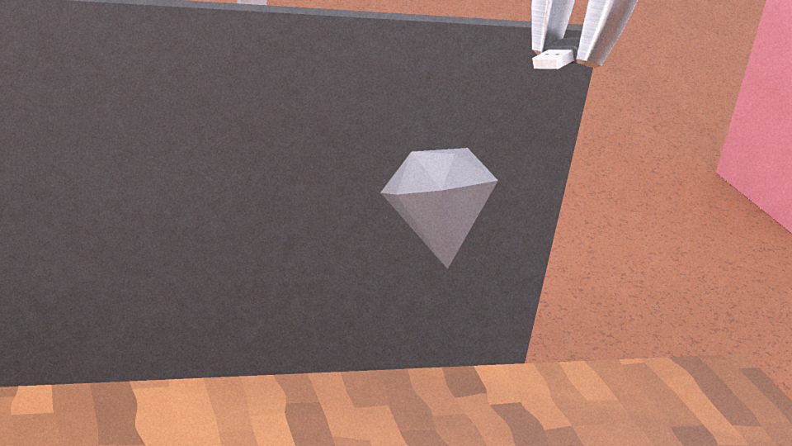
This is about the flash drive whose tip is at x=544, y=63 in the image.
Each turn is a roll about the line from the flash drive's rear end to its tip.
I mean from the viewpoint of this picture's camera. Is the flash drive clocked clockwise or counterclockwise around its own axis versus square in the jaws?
Counterclockwise

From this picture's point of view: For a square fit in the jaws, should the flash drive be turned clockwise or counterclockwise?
Clockwise
